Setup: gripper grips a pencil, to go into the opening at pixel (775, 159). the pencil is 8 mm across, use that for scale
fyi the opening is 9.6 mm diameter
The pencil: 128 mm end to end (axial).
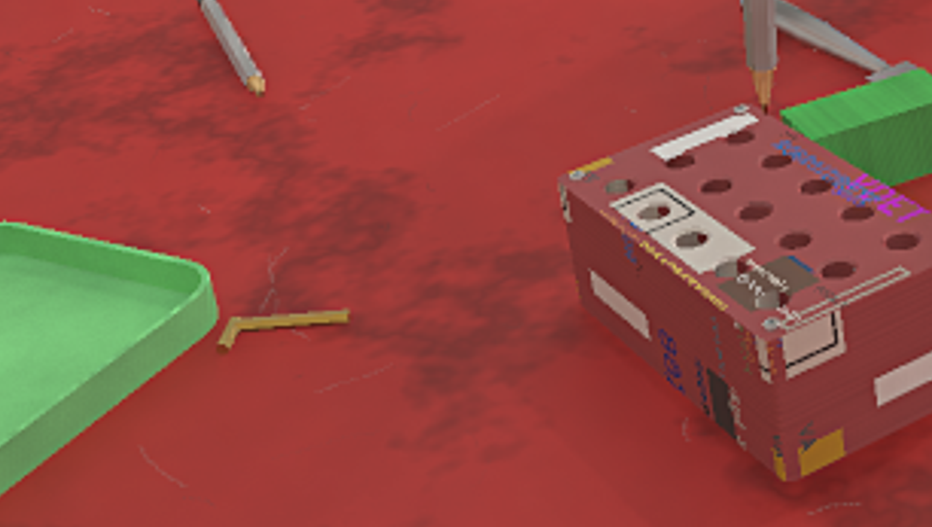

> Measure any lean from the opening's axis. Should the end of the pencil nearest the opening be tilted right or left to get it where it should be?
right

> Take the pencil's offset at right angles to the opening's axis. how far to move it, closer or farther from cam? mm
farther, 78.8 mm

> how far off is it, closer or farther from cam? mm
closer, 78.8 mm

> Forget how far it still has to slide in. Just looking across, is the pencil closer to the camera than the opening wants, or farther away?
closer

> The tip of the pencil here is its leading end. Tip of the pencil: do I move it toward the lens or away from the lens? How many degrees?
Toward the lens, 7°

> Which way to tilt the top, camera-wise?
Away from the camera.
